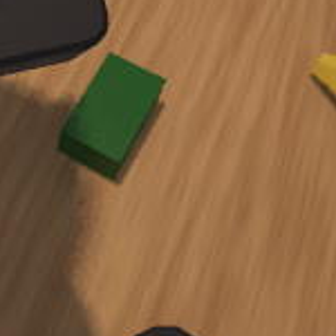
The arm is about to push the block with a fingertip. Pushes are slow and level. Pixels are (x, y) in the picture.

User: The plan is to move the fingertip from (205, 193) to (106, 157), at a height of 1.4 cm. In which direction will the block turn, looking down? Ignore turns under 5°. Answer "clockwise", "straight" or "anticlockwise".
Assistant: clockwise
